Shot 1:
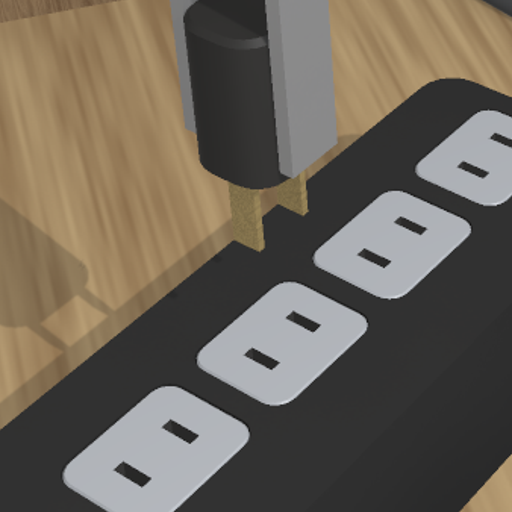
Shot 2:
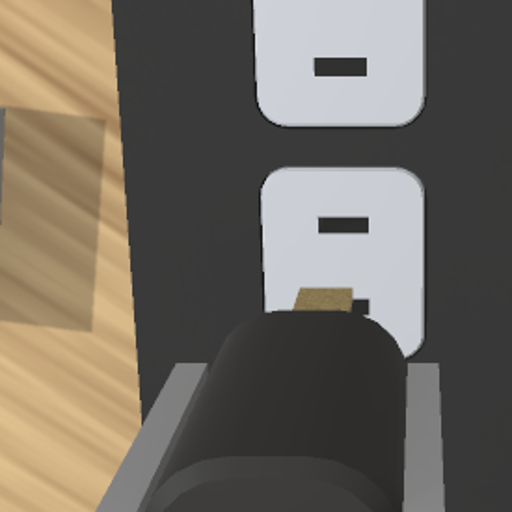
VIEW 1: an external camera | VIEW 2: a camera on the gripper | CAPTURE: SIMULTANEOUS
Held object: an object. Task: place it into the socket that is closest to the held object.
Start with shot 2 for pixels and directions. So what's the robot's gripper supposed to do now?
It's lined up and straight, so guide it straight in.

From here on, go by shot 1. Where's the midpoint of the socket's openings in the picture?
(282, 340)

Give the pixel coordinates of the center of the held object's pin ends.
(271, 227)

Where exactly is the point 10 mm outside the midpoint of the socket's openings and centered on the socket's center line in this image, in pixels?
(279, 302)

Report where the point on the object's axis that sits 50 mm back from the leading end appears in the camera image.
(251, 9)

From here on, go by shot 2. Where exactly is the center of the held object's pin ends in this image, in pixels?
(327, 341)

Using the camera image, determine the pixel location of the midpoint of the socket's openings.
(344, 266)

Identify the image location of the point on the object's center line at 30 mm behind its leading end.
(301, 463)

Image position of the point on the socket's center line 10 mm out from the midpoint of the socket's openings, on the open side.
(338, 289)

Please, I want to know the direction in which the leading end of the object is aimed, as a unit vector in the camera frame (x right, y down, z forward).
[0.00, -0.25, 0.97]

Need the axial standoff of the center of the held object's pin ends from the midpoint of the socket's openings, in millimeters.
29 mm

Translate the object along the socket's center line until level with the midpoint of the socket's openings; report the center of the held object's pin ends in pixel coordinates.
(344, 265)

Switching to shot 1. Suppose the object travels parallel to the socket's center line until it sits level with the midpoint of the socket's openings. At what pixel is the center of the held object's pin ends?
(281, 340)
